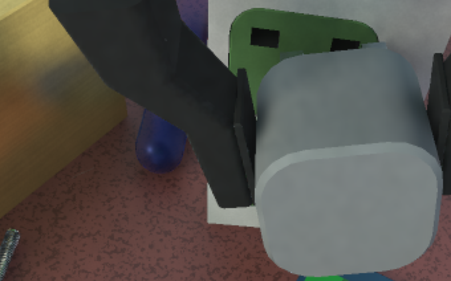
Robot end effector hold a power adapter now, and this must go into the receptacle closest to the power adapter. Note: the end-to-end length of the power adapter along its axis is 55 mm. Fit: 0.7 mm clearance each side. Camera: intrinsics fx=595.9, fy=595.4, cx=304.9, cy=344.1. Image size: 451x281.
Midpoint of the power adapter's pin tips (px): [334, 85]
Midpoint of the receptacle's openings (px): [300, 72]
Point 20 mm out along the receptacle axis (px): [300, 123]
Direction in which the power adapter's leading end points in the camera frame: [-0.04, -0.81, 0.58]
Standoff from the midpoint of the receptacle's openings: 5.5 mm
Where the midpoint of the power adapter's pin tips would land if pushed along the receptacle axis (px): [333, 72]

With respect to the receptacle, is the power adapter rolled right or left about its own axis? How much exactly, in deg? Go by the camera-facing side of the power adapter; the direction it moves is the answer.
13° left

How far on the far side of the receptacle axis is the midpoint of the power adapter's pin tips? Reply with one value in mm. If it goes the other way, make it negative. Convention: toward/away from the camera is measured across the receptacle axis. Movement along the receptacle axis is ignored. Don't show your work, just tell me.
+0.4

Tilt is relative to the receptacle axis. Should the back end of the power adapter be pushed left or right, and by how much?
Left, 2°

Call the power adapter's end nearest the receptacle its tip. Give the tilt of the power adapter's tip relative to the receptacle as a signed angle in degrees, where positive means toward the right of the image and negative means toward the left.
-2°

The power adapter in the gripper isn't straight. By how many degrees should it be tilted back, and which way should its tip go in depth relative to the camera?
9°, tip toward the camera

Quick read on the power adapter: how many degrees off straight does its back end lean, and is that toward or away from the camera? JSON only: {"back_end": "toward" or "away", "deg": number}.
{"back_end": "toward", "deg": 9}

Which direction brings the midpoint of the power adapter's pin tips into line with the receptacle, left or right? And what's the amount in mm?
9.6 mm left

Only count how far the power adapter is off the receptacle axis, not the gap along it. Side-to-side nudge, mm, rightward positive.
-9.6 mm
